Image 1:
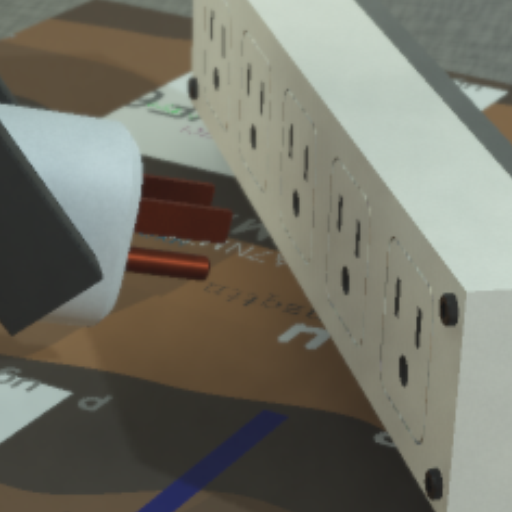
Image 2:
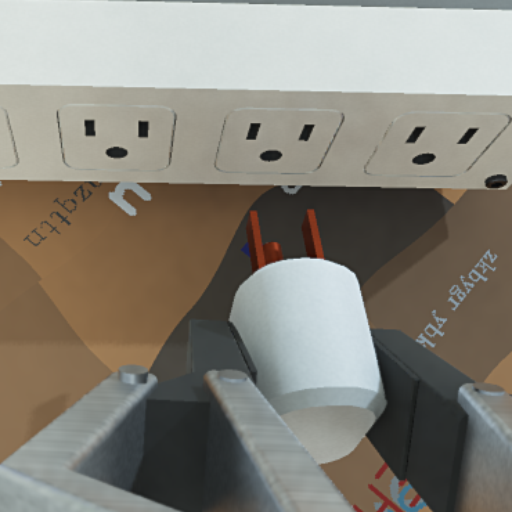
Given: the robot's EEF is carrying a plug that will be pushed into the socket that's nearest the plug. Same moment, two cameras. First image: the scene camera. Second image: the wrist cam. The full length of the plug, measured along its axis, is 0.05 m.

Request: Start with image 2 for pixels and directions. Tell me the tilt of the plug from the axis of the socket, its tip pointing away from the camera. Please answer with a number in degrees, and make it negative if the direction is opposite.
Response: 11.0
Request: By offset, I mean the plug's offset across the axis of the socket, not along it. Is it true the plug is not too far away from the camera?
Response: Yes
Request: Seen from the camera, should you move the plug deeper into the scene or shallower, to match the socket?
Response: Deeper
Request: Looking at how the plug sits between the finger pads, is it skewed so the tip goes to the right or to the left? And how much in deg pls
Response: left, 4.8°
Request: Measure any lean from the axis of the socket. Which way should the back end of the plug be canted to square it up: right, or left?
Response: It should be canted left.
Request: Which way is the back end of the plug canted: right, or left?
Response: It's canted right.
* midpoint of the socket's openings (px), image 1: [347, 251]
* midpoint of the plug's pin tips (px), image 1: [214, 239]
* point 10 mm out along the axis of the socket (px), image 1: [295, 254]
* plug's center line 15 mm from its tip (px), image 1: [136, 229]
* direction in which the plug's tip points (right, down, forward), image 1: [0.92, 0.08, 0.38]
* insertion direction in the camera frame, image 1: [0.97, -0.08, 0.24]
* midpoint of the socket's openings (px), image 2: [275, 143]
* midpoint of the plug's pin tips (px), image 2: [275, 231]
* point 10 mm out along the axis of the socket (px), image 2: [277, 179]
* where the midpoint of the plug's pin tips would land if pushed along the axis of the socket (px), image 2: [269, 136]
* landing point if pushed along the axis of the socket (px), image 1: [345, 232]
